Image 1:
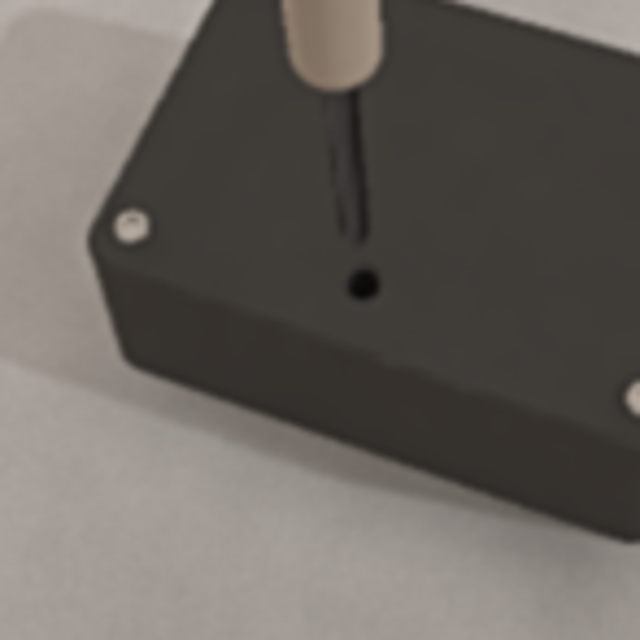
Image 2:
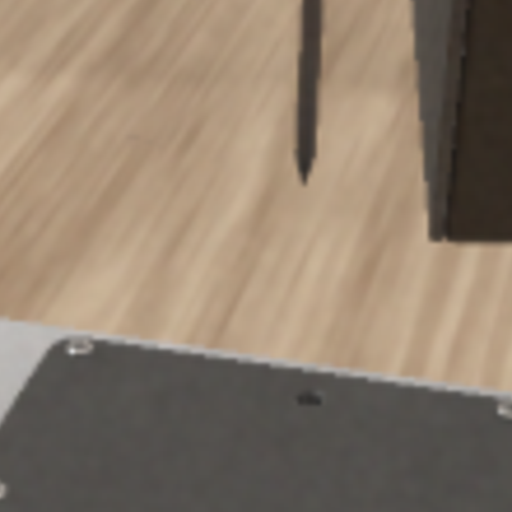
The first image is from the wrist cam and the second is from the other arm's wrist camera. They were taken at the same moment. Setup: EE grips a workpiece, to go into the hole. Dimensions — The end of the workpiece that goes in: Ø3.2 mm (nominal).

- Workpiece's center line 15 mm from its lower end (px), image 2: (308, 89)
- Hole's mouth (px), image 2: (308, 396)
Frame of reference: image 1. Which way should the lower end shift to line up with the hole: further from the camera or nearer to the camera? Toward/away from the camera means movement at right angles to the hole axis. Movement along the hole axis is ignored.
Further
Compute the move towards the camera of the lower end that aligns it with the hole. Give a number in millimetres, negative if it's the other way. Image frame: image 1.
-10.9
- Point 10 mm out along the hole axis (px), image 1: (360, 242)
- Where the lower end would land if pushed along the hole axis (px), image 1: (365, 367)
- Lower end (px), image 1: (356, 248)
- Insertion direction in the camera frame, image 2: [-0.03, 0.90, 0.43]
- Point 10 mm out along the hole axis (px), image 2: (311, 337)
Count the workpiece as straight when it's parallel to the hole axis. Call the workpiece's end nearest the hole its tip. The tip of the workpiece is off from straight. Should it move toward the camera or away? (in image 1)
toward
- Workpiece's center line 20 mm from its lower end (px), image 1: (347, 160)
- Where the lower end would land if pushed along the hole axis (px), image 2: (295, 360)
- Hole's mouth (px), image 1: (362, 282)
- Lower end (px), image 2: (303, 185)
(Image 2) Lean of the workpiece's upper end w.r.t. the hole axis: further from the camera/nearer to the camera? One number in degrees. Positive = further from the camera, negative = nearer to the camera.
3
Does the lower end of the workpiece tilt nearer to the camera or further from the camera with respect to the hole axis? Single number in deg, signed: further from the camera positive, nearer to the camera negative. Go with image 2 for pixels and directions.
-3
